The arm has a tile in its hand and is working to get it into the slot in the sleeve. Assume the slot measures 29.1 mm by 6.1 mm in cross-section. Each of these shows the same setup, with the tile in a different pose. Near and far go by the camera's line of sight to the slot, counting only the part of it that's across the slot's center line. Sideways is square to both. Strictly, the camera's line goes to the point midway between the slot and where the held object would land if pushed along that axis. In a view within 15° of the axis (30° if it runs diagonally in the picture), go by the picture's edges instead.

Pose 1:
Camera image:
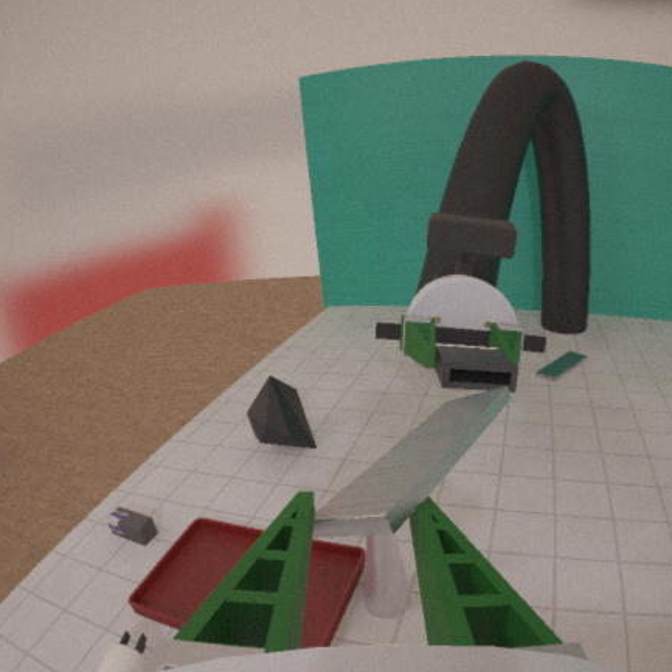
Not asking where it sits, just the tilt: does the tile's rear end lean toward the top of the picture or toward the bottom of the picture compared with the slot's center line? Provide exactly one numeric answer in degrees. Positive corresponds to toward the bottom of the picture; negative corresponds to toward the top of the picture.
+5.1
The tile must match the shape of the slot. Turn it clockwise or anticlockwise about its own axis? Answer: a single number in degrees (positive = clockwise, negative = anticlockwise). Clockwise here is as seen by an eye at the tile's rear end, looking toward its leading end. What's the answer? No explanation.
+26.5
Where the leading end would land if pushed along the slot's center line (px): [469, 384]
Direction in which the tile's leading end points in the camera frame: [0.52, -0.37, 0.77]

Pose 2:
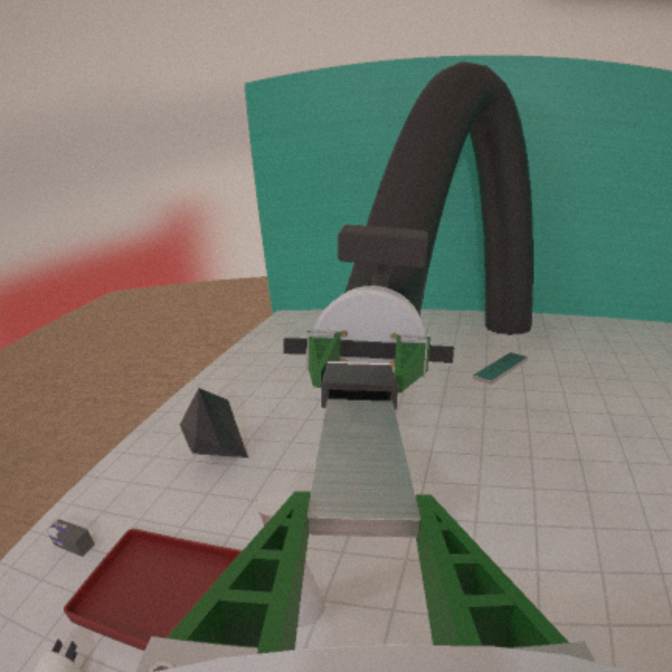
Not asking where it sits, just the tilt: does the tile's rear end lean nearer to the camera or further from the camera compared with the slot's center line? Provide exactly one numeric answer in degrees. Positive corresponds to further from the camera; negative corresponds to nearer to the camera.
0.0
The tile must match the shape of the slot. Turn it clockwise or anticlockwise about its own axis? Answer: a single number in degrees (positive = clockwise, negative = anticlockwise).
0.0
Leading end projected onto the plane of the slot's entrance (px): [359, 396]
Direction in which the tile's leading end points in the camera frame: [-0.03, -0.34, 0.94]

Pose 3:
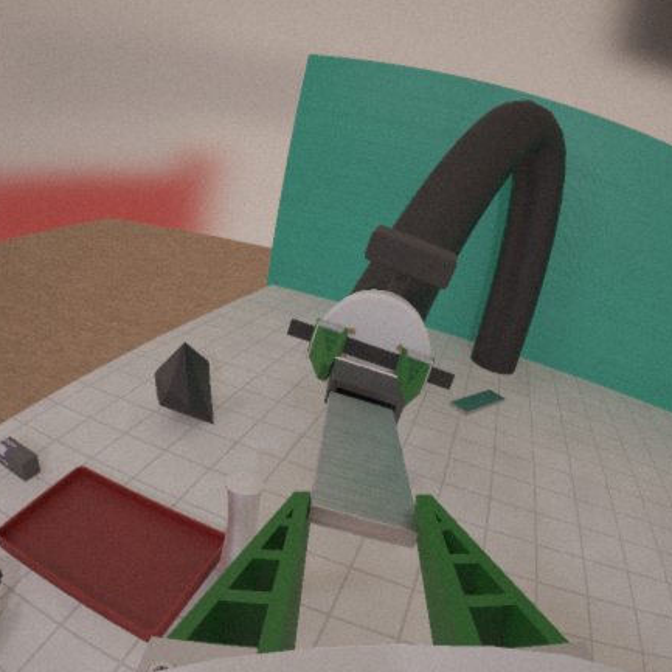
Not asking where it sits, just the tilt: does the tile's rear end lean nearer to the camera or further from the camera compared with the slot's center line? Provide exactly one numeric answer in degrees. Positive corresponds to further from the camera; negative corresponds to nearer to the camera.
-0.7
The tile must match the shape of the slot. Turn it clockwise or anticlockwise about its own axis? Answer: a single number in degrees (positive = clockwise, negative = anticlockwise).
+1.0
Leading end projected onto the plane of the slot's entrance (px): [359, 399]
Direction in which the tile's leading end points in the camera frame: [-0.03, -0.34, 0.94]

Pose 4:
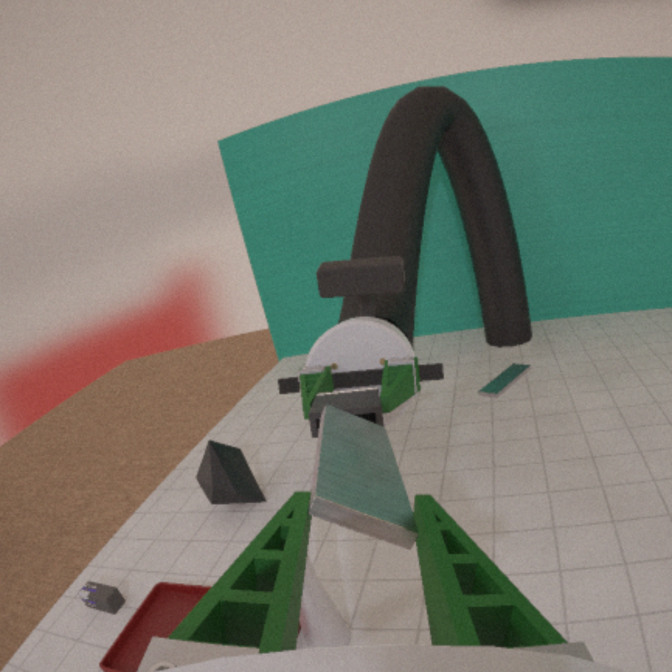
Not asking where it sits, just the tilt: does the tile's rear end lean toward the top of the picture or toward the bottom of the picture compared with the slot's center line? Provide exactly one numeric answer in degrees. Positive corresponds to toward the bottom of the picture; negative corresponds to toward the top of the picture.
0.0
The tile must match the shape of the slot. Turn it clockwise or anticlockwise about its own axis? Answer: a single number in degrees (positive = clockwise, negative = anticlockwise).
-29.4
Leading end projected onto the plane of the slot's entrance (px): [353, 411]
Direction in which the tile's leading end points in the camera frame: [-0.06, -0.26, 0.96]

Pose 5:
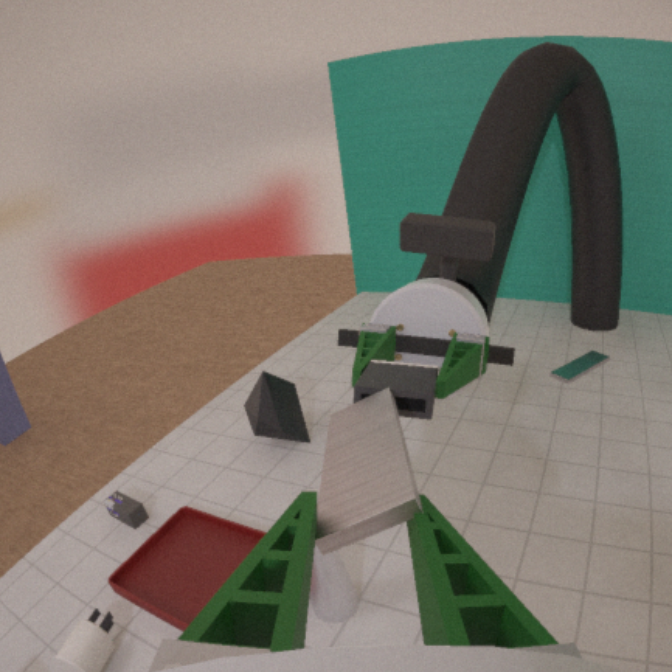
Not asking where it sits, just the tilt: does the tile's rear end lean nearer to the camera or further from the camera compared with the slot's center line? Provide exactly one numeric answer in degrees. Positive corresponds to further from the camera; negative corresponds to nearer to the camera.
-6.9
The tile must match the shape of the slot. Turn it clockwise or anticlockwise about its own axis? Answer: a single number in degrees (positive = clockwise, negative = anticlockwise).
+28.2
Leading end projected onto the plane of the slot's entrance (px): [363, 403]
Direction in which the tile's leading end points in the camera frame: [-0.03, -0.34, 0.94]

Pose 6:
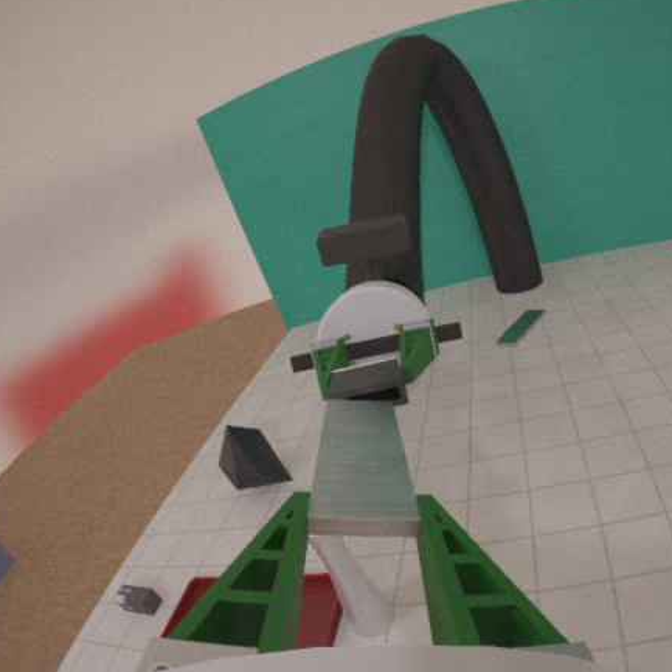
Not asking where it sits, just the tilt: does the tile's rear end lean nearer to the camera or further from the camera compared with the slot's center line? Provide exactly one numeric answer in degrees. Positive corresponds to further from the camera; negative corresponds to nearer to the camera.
-0.3
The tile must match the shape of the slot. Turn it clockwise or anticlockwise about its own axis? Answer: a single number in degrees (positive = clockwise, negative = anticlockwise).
-15.4
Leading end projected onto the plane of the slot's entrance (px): [359, 400]
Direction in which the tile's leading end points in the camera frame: [-0.03, -0.34, 0.94]

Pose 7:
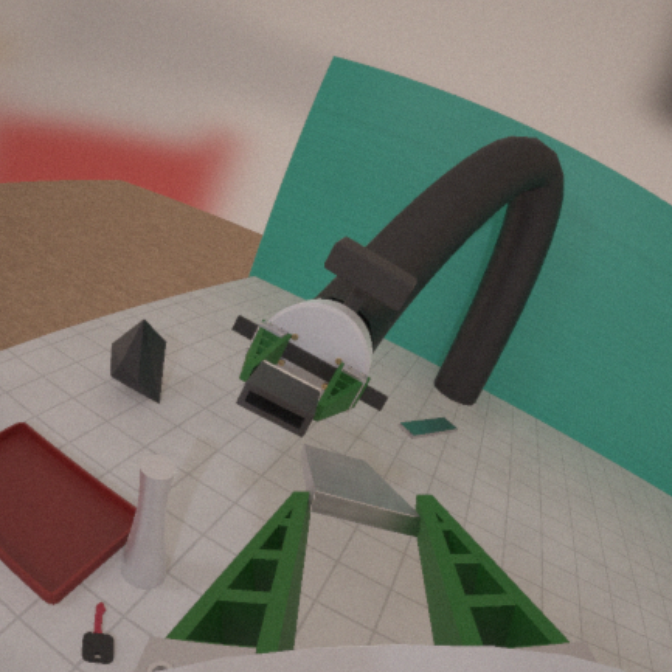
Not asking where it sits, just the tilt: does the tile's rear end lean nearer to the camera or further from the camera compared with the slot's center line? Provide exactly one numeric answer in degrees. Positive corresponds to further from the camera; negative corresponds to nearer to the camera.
-17.1
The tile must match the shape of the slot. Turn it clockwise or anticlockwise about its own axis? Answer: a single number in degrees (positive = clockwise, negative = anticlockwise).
+11.1
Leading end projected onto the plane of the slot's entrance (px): [333, 447]
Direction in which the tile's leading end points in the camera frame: [-0.16, -0.07, 0.98]

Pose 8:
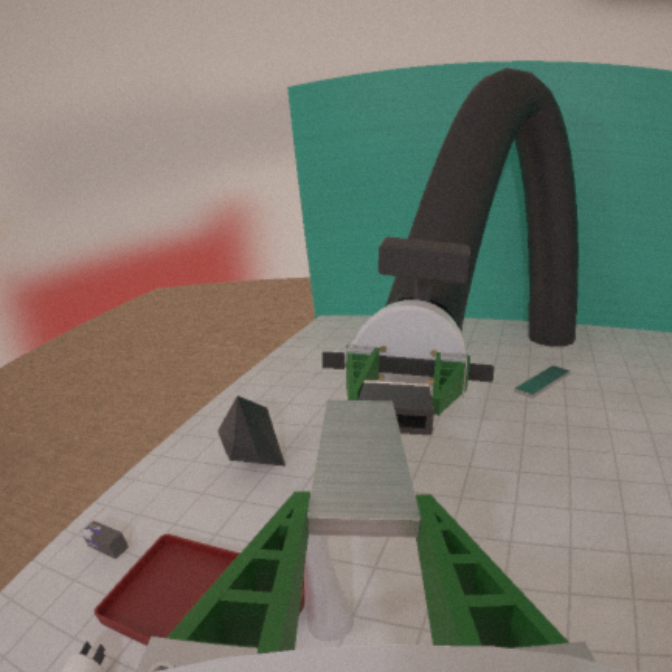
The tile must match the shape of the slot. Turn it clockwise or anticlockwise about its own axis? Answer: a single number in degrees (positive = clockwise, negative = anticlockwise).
0.0
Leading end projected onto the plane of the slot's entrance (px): [361, 400]
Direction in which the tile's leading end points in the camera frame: [-0.03, -0.34, 0.94]
